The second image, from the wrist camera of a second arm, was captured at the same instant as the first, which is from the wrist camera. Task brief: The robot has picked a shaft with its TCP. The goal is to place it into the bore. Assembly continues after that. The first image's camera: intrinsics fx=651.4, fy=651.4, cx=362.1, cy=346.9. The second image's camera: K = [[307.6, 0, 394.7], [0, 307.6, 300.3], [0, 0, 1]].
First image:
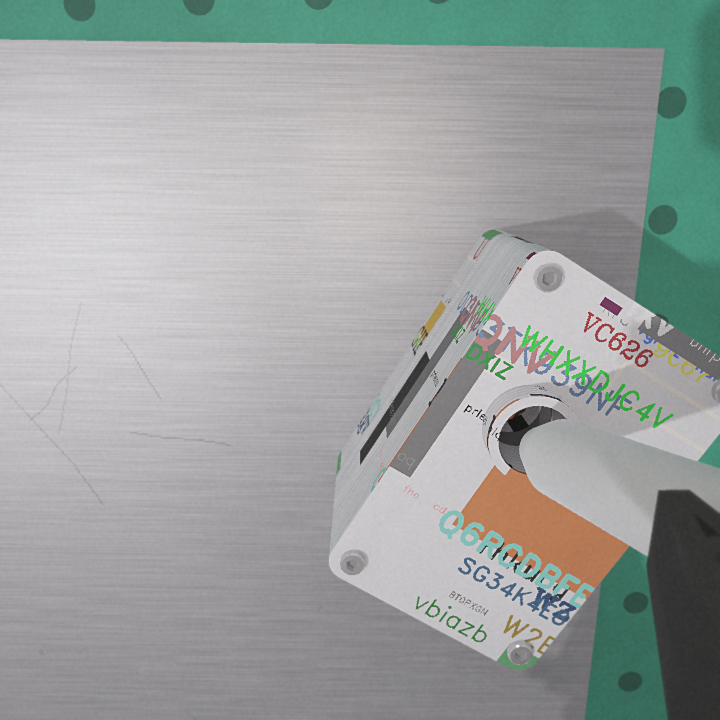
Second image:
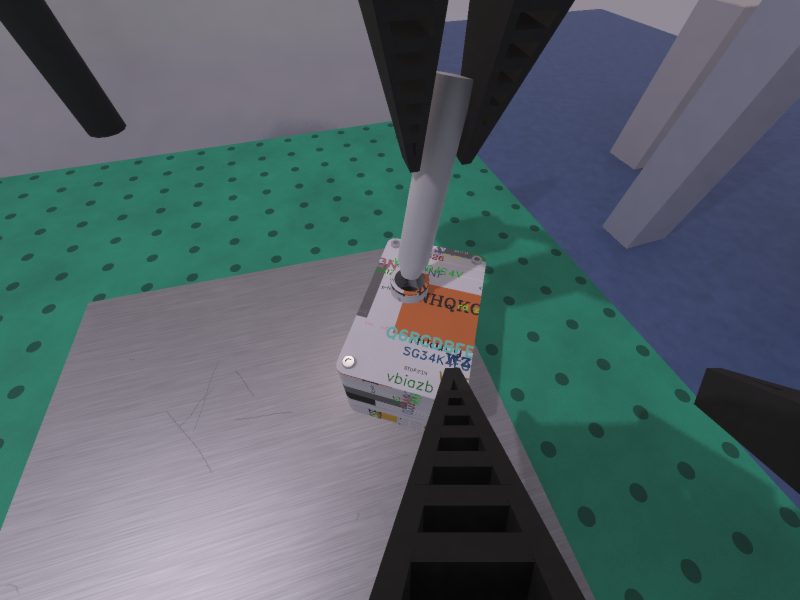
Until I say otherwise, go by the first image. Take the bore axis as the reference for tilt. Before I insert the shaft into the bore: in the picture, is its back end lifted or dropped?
Lifted
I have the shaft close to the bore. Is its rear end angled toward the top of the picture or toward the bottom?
Top
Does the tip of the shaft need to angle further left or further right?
Further right
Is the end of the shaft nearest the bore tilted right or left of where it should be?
left
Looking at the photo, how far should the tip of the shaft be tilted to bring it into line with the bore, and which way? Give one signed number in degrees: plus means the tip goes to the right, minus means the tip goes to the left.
11.2°
